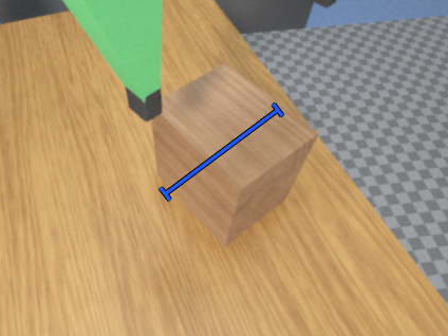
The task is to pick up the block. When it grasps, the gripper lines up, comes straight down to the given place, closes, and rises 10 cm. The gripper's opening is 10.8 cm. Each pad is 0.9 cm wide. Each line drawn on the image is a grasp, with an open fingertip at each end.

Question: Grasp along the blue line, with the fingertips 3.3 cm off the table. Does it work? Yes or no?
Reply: Yes
